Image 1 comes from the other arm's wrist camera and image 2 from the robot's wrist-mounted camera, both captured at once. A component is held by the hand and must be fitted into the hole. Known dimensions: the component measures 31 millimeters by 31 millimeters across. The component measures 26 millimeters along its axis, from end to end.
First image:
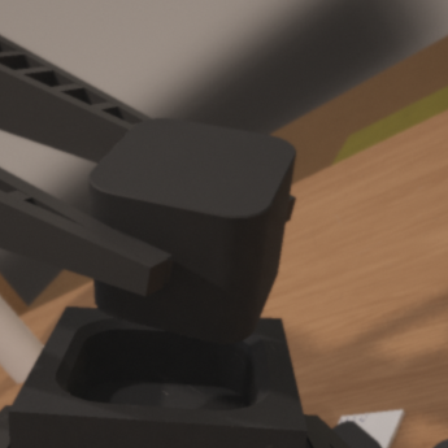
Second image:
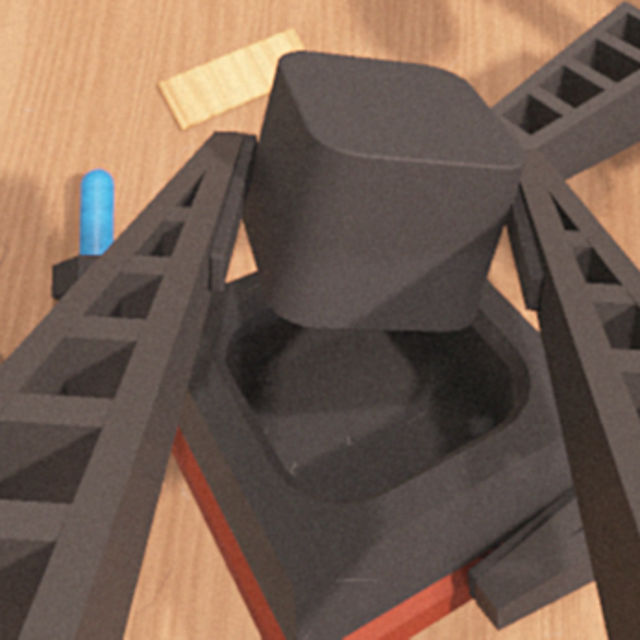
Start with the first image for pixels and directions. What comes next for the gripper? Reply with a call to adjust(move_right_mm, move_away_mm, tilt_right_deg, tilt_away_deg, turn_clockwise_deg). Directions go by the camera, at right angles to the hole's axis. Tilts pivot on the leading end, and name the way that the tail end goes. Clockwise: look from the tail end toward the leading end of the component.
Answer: adjust(-4.0, 0.1, 0, 17, -15)

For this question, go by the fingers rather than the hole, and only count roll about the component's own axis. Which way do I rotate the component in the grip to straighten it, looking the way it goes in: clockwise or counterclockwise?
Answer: clockwise
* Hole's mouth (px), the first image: [165, 357]
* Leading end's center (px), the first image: [189, 283]
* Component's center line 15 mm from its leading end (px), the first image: [193, 216]
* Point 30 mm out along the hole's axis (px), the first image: [171, 213]
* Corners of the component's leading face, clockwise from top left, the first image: [143, 228], [284, 258], [246, 352], [83, 311]
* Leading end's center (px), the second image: [353, 260]
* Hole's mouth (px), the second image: [367, 358]
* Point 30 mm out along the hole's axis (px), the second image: [366, 202]
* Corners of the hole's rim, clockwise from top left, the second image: [205, 325], [405, 242], [543, 393], [317, 513]
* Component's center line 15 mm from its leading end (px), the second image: [378, 172]
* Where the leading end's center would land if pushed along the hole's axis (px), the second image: [354, 340]
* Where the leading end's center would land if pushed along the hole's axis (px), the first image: [185, 358]
